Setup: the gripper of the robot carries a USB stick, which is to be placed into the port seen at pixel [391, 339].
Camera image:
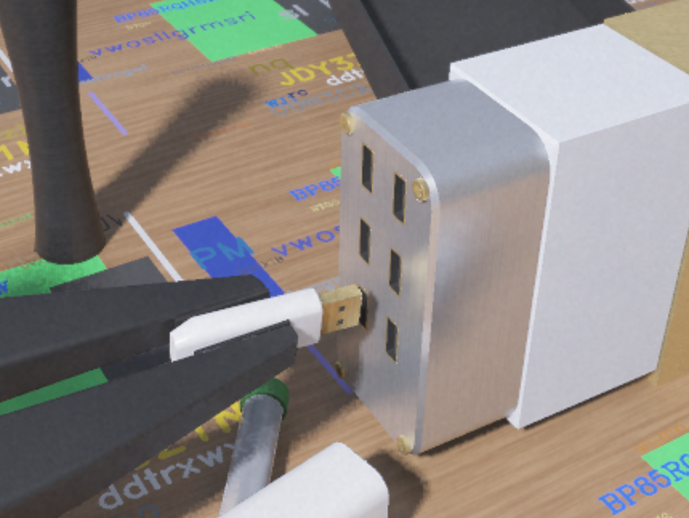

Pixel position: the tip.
(357, 304)

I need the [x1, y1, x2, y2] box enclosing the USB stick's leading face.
[351, 283, 362, 325]

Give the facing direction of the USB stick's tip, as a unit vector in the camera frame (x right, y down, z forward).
[0.92, -0.21, 0.34]

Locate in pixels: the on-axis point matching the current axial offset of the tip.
(366, 349)

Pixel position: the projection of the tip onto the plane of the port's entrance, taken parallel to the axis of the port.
(382, 295)

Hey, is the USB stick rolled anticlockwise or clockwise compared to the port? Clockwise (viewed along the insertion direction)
clockwise

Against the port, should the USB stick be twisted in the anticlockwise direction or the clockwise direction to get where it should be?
anticlockwise

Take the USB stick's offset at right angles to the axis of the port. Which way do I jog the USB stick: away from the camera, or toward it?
away

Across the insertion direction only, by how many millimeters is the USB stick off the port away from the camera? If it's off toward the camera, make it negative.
-4.2 mm

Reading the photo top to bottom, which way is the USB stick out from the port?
Toward the top

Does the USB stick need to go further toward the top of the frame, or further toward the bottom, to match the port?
Further toward the bottom

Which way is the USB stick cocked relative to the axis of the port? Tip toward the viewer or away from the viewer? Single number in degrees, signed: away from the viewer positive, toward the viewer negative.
-4.2

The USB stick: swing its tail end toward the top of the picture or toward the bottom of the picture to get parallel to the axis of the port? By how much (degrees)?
down, 4.7°

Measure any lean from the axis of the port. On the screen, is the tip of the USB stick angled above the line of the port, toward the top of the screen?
No
